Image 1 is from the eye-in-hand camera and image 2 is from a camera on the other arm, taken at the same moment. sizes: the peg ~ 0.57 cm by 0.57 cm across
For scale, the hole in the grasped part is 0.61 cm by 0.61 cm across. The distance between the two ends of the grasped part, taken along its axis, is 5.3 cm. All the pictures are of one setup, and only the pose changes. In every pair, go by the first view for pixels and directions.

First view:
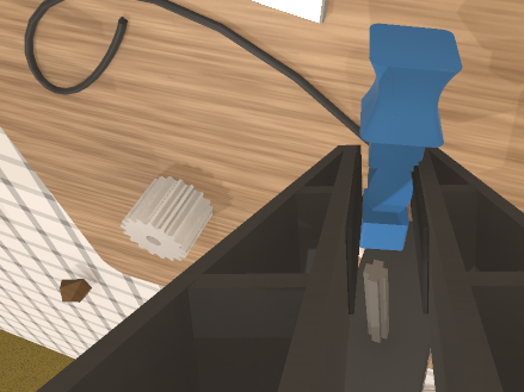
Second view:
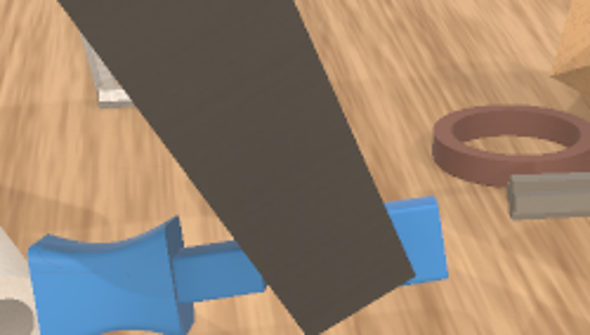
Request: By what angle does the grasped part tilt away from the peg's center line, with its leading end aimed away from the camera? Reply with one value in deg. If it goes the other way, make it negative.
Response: -7
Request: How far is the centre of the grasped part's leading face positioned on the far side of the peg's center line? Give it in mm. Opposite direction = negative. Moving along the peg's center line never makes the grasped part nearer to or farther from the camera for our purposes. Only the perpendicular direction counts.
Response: 5.0
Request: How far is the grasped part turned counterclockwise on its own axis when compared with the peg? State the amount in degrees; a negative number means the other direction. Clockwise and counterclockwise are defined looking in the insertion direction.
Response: 17
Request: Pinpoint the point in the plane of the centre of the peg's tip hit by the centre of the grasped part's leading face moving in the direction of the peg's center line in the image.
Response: (381, 252)

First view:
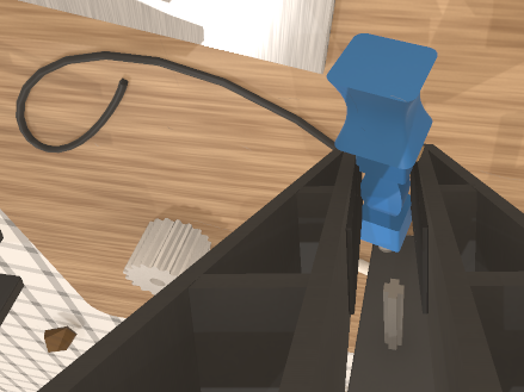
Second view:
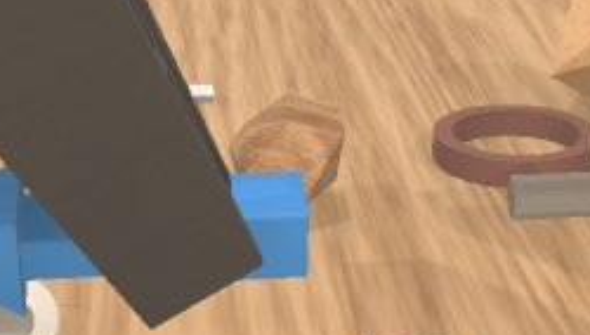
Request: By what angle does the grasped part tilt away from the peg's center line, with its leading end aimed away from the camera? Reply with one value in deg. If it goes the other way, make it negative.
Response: 0
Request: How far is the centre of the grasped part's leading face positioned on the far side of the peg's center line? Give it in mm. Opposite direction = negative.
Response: 1.8
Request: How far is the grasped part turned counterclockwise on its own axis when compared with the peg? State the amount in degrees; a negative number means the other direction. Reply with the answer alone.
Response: -13
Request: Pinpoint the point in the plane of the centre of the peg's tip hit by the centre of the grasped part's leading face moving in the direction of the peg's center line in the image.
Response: (387, 282)

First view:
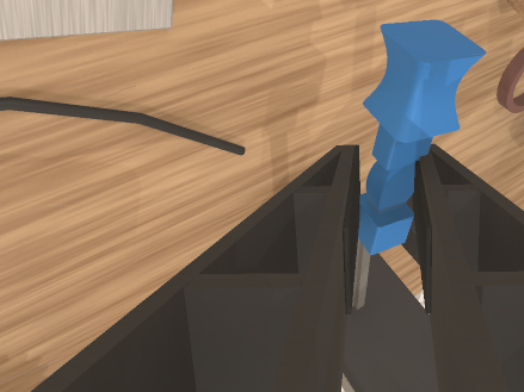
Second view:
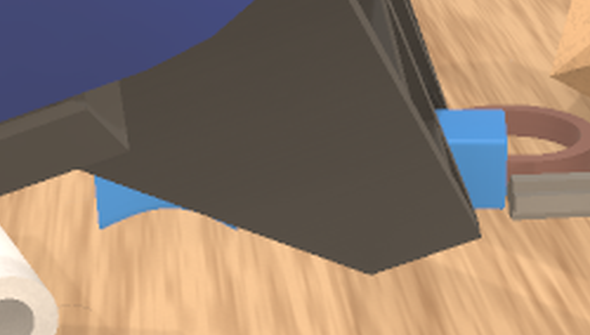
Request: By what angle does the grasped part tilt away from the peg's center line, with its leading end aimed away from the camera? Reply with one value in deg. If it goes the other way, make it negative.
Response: -7
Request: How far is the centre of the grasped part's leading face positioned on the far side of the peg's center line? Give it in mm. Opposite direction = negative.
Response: -4.2
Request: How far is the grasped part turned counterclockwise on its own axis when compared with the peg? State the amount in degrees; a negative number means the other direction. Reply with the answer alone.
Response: -5
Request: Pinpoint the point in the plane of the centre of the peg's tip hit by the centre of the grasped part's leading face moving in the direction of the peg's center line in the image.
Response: (376, 236)

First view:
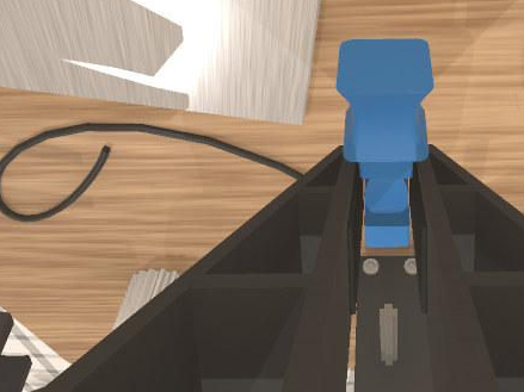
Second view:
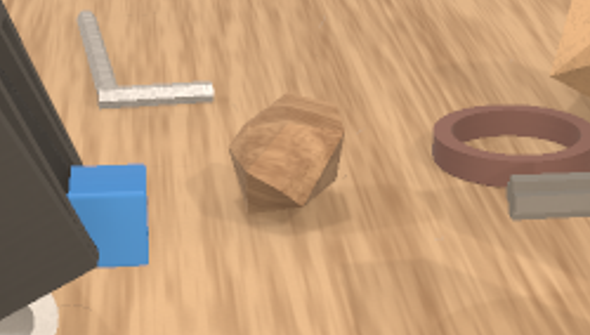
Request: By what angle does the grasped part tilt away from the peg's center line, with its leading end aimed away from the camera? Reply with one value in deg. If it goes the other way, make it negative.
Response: 0
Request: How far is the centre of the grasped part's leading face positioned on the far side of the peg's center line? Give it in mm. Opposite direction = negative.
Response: 0.0
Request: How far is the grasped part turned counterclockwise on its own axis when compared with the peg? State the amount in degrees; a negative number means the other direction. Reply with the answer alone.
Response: 0
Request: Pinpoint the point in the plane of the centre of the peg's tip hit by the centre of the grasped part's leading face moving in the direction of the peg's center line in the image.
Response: (388, 312)

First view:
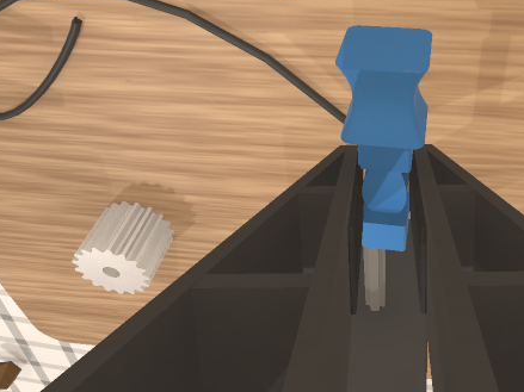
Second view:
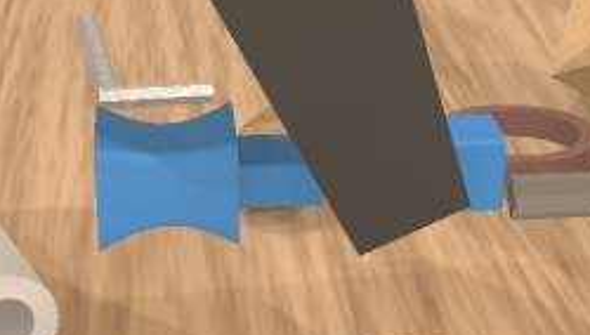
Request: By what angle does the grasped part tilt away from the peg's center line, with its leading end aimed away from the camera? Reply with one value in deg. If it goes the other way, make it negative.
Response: 0
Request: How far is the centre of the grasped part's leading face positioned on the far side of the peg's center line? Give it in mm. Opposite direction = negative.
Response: -4.5
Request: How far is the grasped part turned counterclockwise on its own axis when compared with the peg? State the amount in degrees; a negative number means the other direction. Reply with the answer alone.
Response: -2
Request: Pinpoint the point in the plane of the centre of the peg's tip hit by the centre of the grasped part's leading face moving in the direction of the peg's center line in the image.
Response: (385, 235)
